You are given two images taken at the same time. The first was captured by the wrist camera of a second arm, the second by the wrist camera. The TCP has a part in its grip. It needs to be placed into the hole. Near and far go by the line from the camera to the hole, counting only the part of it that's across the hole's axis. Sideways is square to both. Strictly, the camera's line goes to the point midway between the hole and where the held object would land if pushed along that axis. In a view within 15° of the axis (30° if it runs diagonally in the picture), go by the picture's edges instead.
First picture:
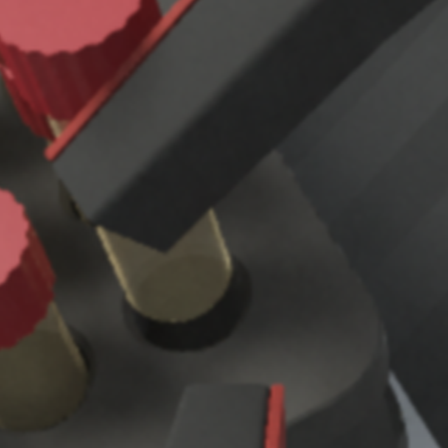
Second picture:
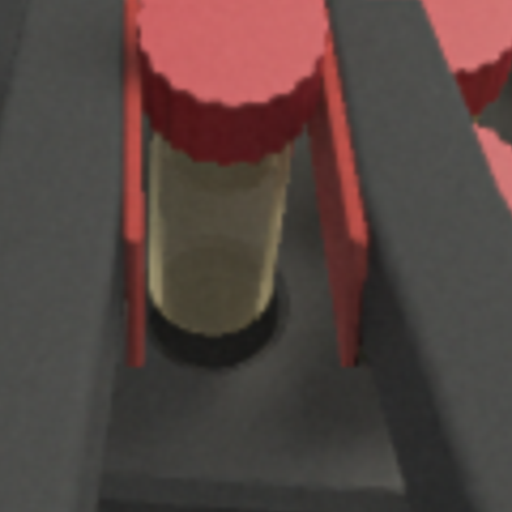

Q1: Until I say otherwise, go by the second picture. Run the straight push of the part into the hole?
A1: Yes. It's lined up and straight, so guide it straight in.

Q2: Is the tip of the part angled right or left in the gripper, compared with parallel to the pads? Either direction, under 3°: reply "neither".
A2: neither
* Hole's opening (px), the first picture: [187, 298]
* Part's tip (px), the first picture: [179, 280]
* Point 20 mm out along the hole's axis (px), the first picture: [147, 195]
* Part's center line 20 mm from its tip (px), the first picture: [137, 173]
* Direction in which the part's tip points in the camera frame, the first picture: [0.13, 0.51, 0.85]
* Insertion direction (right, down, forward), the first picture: [0.13, 0.50, 0.85]
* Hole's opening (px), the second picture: [213, 302]
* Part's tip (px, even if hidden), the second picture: [210, 281]
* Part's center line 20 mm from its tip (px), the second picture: [218, 186]
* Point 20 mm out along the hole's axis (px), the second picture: [221, 210]
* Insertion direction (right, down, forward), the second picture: [0.00, 0.55, 0.84]
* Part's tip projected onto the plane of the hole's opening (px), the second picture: [208, 300]
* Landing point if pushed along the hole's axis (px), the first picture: [187, 301]
